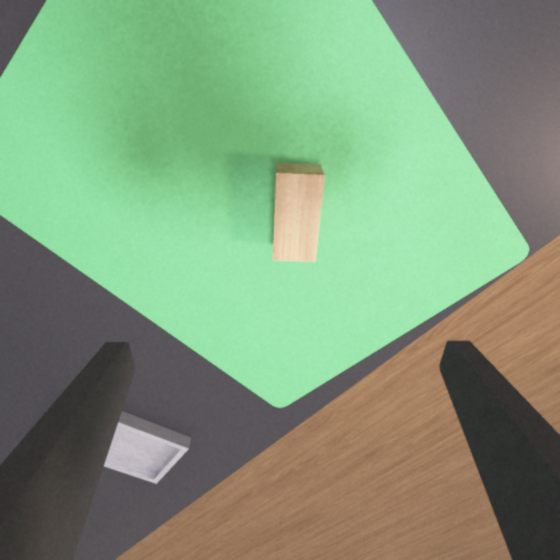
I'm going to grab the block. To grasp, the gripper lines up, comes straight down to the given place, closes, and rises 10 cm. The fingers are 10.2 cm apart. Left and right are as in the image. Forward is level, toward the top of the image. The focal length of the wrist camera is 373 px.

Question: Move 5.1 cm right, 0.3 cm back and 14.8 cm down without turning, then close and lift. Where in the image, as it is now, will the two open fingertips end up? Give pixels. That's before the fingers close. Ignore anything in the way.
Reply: (282, 201) and (434, 200)

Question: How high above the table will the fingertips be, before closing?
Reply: 0.7 cm

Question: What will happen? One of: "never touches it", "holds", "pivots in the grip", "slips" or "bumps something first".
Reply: bumps something first

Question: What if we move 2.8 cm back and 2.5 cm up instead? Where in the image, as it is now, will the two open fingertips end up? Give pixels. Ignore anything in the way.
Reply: (124, 477) and (451, 475)
